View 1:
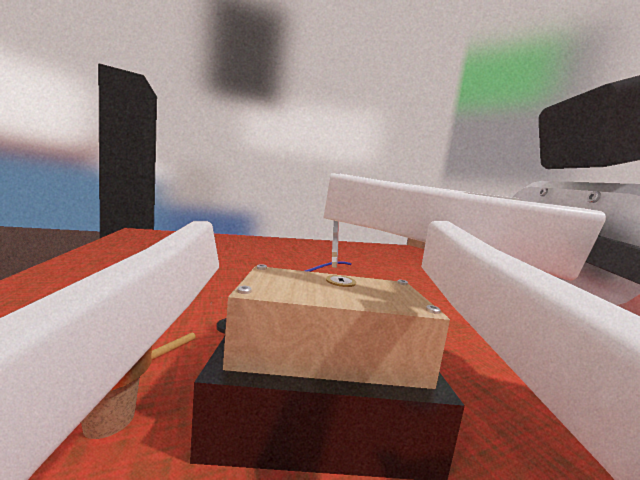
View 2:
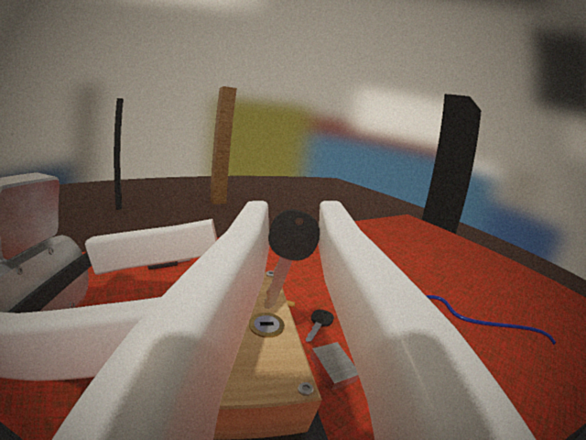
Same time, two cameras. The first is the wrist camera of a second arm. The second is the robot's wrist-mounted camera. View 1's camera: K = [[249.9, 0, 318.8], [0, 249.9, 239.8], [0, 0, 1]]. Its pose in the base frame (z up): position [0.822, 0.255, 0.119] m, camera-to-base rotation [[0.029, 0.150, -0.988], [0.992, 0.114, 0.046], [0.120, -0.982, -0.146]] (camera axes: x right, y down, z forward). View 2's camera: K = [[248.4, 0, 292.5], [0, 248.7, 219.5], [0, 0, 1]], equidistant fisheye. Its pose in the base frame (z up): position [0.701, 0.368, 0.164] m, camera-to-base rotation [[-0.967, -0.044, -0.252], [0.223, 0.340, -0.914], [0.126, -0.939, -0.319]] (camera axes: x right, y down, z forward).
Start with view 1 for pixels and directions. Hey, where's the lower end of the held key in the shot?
(334, 267)
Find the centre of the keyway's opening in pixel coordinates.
(341, 279)
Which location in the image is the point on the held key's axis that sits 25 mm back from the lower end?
(336, 224)
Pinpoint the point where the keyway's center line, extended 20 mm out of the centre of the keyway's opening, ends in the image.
(345, 246)
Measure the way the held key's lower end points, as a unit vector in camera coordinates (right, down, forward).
[-0.05, 0.99, -0.10]
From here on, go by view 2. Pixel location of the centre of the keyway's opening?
(266, 323)
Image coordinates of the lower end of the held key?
(266, 307)
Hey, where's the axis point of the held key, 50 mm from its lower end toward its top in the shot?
(302, 213)
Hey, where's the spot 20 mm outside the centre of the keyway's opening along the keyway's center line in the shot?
(269, 292)
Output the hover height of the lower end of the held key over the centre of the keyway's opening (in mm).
7.0 mm
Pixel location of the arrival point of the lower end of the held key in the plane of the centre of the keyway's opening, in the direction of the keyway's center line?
(265, 317)
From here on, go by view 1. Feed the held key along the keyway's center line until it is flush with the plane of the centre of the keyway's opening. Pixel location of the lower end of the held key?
(332, 278)
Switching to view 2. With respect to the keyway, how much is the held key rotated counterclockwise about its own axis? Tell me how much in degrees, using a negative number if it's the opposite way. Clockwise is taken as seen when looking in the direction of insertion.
-13
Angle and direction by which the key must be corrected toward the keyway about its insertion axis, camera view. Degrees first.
13° counterclockwise
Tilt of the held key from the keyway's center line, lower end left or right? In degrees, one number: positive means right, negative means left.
-13
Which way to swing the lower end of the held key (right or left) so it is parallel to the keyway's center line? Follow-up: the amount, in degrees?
Right, 13 degrees
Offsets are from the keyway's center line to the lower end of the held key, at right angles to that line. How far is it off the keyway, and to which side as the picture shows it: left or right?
0.9 mm to the left
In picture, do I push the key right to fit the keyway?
Yes
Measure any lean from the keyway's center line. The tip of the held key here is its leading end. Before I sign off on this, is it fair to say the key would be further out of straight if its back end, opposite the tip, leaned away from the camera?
Yes
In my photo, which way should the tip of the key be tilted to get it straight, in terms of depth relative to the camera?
Away from the camera
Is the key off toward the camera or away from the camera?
away from the camera
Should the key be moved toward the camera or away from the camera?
toward the camera
